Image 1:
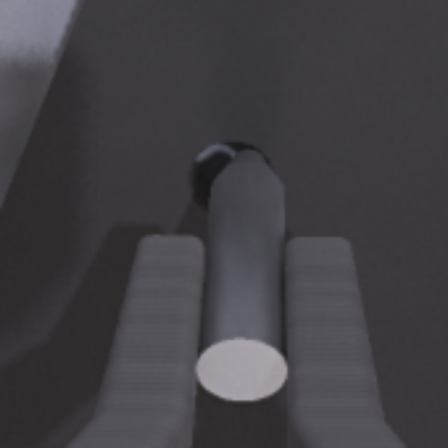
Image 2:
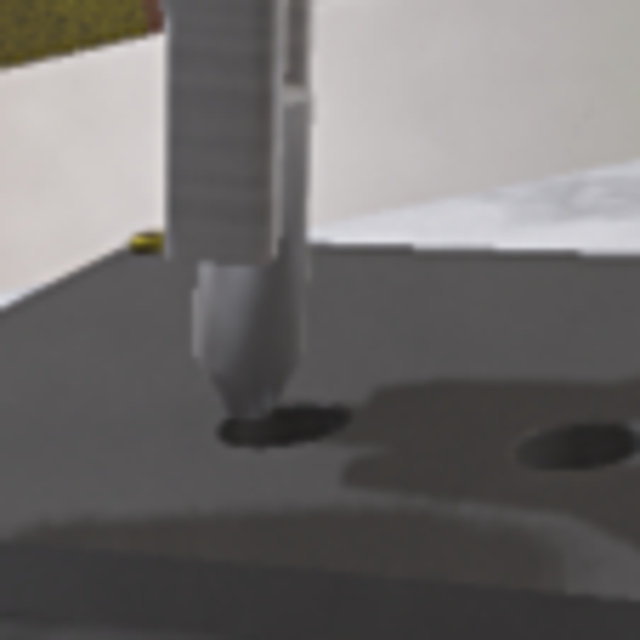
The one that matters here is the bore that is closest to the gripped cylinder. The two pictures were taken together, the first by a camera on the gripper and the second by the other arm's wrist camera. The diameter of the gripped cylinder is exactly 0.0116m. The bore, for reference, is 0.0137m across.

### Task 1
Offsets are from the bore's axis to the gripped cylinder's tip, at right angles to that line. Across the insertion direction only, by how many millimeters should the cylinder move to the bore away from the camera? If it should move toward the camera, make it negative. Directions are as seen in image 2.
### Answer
-4 mm
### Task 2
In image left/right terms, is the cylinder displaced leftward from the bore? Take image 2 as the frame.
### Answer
Yes
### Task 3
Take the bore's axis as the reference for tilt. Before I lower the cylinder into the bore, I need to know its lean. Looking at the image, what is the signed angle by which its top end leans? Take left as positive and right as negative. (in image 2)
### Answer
-9°
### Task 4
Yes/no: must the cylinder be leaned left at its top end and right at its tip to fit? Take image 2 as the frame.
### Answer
yes
